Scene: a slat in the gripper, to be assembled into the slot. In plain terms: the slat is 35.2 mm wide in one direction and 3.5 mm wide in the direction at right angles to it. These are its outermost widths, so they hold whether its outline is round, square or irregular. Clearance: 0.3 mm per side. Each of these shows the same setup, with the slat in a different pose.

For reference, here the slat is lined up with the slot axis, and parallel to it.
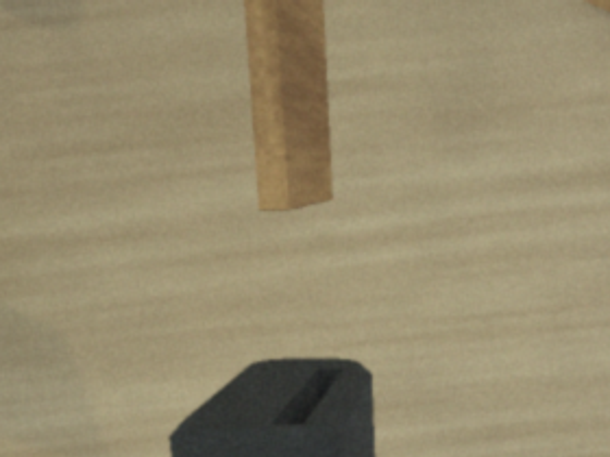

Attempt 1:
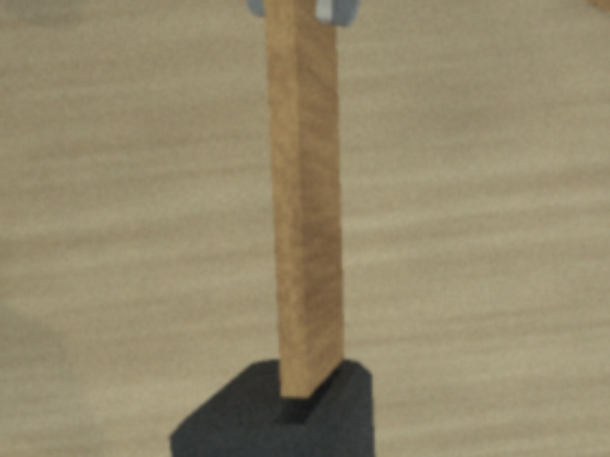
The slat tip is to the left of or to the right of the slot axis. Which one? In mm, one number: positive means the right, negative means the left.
0.9
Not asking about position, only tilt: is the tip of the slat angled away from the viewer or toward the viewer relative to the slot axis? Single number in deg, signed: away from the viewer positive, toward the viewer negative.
-2
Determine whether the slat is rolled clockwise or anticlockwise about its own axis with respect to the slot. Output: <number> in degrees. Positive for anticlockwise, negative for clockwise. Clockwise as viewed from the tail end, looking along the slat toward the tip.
0
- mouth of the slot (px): (311, 393)

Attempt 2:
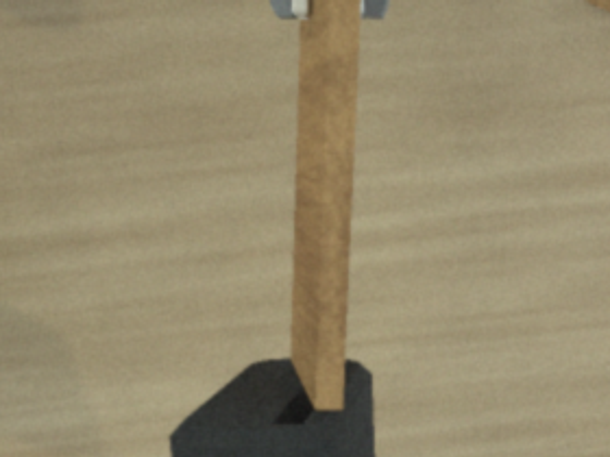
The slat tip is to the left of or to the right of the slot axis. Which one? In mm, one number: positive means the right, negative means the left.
0.4
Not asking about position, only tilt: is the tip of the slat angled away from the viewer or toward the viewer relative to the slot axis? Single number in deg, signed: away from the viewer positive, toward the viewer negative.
0
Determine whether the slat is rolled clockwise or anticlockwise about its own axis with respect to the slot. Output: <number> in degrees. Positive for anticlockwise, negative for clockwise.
15
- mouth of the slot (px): (311, 393)

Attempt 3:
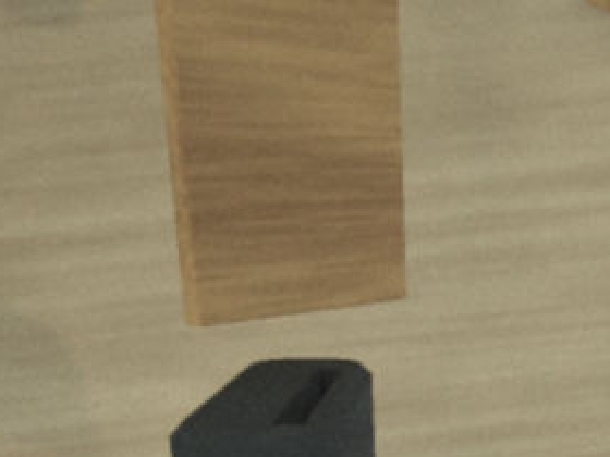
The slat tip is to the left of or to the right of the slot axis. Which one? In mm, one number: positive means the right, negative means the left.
-0.2
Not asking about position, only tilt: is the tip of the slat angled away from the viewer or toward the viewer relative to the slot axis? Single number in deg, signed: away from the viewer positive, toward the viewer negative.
0
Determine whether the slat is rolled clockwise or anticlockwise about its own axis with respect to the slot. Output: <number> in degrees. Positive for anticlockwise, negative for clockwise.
-41
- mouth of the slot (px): (311, 393)

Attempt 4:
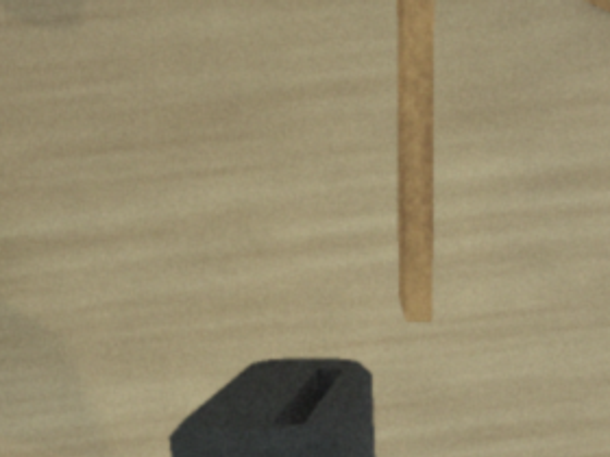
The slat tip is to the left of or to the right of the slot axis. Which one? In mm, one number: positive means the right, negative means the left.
14.8
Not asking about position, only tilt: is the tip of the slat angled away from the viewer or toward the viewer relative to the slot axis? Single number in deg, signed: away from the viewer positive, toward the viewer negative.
-2
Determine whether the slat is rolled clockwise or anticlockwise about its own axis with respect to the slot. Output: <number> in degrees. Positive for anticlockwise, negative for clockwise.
6
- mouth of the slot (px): (311, 393)

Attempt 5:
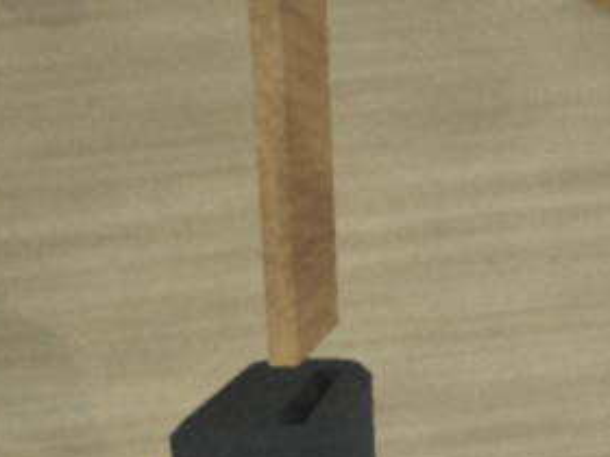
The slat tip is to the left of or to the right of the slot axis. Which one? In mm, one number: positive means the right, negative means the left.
0.0
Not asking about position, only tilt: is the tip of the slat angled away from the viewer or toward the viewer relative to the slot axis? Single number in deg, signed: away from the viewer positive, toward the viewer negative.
0
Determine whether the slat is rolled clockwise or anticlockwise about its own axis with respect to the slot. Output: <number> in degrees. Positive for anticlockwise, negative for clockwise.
0
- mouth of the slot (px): (311, 393)

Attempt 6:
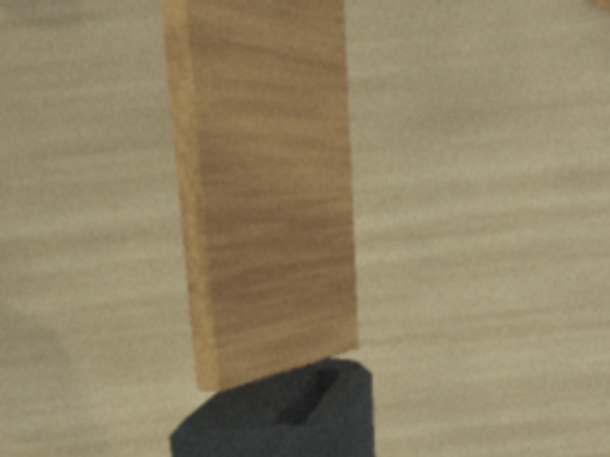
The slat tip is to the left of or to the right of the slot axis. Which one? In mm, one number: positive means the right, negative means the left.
-3.2
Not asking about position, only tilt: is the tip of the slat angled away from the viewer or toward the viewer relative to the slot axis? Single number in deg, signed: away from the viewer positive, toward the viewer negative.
0
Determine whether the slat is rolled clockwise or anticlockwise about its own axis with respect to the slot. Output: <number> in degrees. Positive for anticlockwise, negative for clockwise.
-22
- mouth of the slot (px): (311, 393)

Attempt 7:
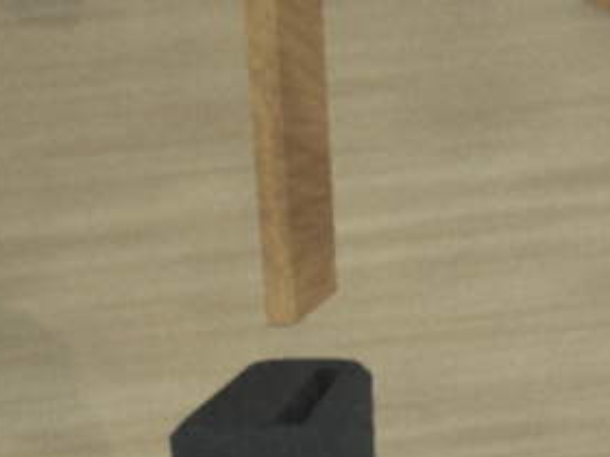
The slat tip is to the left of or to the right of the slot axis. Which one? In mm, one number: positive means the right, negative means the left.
0.0
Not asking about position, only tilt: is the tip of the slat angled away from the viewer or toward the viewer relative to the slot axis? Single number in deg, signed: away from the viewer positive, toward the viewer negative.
0
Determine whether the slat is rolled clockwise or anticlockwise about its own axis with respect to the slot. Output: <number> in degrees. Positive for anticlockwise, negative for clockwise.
0
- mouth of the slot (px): (311, 393)
